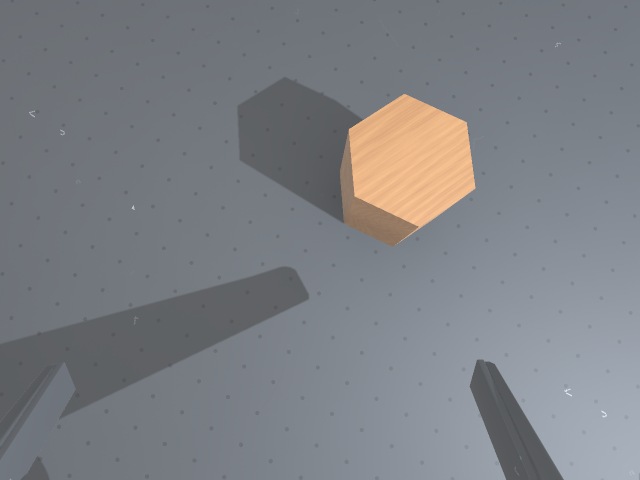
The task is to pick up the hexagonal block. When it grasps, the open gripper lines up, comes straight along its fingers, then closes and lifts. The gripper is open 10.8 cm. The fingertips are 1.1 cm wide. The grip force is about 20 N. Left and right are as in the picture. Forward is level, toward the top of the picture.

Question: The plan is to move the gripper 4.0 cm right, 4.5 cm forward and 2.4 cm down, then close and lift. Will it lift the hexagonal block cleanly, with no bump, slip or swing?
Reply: No

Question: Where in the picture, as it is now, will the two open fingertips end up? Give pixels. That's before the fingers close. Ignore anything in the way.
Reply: [240, 226] and [554, 226]

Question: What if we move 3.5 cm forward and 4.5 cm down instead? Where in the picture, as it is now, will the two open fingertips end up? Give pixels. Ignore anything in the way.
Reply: [144, 261] and [424, 261]
